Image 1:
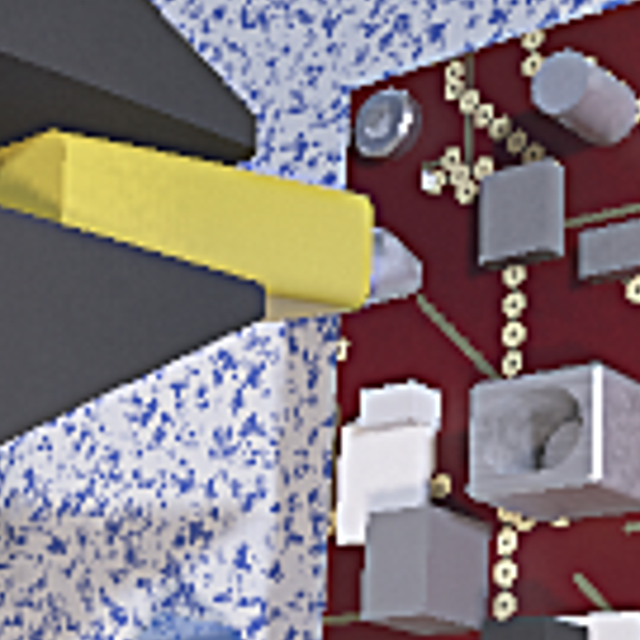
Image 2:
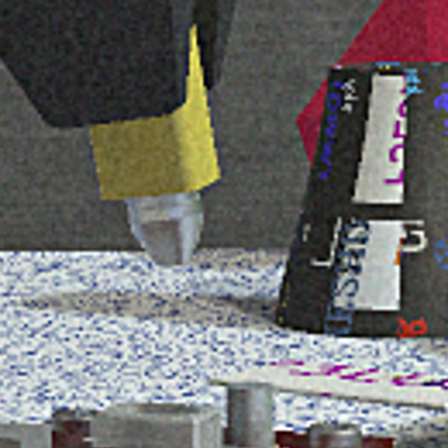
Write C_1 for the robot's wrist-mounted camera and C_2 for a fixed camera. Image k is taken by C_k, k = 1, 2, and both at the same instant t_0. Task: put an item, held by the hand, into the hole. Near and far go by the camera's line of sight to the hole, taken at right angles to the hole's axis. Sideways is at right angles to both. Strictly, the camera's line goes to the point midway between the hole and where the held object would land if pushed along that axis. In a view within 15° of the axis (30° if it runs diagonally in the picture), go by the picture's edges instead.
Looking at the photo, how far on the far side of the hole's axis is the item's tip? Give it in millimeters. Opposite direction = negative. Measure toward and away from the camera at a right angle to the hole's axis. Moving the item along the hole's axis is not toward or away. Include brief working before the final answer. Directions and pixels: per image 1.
Image 1: tip at (403, 277), hole at (530, 430)
Image 2: tip at (174, 263), hole at (157, 409)
Let g be the gap along the axis, d the offset away from image 1's camera, and s the offset downward in image 1
s ≈ -6.2 mm
In image 1 it looks 11.7 mm out along the axis: 0.62 g + 0.78 d + 0.03 s = 11.7
In image 2 it looks 15.1 mm out along the axis: 0.98 g + 0.13 d - 0.12 s = 15.1
Solving: g = 14.1 mm, d = 4.0 mm
Final answer: 4.0

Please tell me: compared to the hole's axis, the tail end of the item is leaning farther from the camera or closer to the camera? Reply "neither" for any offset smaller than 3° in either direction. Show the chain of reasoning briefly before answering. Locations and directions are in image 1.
If it were straight, the item would be seen about 44° from end-on
It's seen about 48° from end-on
Its tail end leans 48 - 44 = 4° farther from the camera, so its tip points closer to the camera
Final answer: farther

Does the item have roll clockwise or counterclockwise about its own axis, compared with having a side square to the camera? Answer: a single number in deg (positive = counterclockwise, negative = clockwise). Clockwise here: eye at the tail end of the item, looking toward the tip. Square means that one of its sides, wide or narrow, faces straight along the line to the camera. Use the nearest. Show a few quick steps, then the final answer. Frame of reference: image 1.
Across its tip, its midline runs from (403, 295) to (404, 259)
Square to the camera, that would run from (400, 295) to (407, 260)
So it's rolled about 14° counterclockwise
Final answer: 14

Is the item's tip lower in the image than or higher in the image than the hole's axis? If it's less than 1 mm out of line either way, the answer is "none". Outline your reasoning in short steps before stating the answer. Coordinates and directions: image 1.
Tip at (403, 277), hole at (530, 430)
Gap along the axis ≈ 14.1 mm
Pushed straight in, it lands at (525, 335)
Its miss has a component of 84.9 px up in the image
Scale that way ≈ 13.73 px/mm
Offset = 84.9 / 13.73 = 6.2 mm
Final answer: higher

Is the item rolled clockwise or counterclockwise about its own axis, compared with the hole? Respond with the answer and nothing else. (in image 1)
clockwise

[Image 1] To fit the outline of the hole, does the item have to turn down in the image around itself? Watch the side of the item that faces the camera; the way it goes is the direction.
no

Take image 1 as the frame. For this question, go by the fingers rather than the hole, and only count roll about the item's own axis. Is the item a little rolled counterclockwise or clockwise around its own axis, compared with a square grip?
clockwise

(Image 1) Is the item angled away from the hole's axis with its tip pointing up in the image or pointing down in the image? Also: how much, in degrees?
10° up

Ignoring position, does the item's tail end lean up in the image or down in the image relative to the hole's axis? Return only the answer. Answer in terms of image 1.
down

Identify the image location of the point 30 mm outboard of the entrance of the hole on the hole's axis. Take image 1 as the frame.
(239, 313)

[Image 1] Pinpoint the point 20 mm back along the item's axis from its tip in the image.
(161, 232)

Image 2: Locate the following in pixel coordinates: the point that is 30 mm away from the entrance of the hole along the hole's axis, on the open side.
(155, 113)

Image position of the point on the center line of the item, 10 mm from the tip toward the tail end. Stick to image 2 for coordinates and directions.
(157, 169)

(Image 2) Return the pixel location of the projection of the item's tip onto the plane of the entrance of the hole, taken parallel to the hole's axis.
(174, 397)

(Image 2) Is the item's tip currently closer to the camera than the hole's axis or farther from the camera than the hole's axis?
farther

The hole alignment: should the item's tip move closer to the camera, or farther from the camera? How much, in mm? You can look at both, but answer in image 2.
7.2 mm closer
